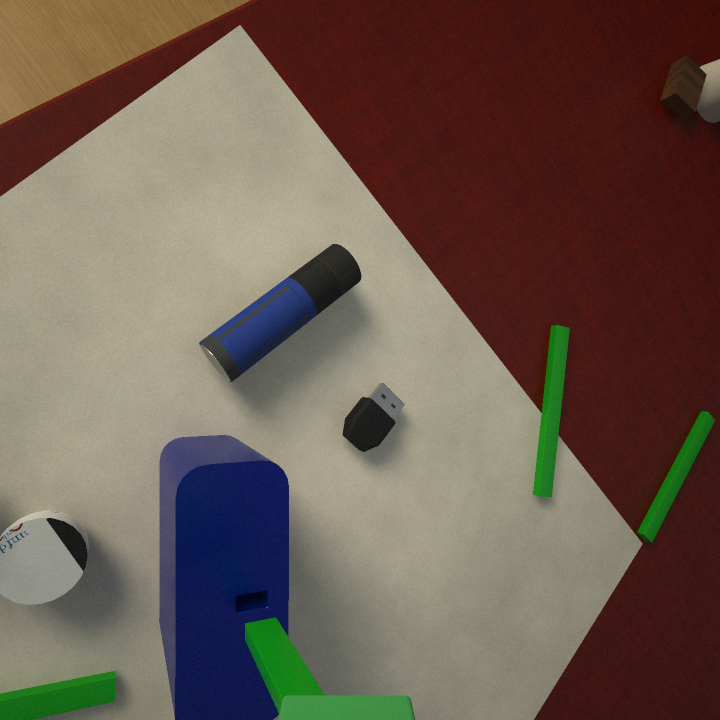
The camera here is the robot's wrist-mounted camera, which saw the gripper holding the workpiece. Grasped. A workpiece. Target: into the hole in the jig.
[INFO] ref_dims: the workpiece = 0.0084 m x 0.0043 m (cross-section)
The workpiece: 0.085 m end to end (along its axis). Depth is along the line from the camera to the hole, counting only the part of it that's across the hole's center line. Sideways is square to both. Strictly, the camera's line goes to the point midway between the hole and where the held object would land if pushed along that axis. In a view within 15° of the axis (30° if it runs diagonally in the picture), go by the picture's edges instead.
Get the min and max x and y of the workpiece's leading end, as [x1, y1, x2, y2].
[244, 617, 276, 640]
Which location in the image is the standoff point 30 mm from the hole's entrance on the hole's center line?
[283, 657]
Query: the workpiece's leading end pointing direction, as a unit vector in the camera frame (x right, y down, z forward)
[-0.40, 0.00, 0.92]
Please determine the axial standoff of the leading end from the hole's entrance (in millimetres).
9.5
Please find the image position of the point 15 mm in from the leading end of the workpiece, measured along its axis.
[276, 658]
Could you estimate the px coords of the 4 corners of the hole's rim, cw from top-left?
[236, 596], [267, 591], [267, 607], [236, 613]
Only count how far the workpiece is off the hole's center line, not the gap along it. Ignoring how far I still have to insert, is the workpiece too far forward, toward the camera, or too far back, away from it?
It's too far back.
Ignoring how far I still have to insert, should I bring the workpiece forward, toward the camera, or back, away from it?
I should bring it forward.
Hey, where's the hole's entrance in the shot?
[252, 602]
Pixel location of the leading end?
[260, 628]
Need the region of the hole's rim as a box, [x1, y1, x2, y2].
[236, 591, 267, 613]
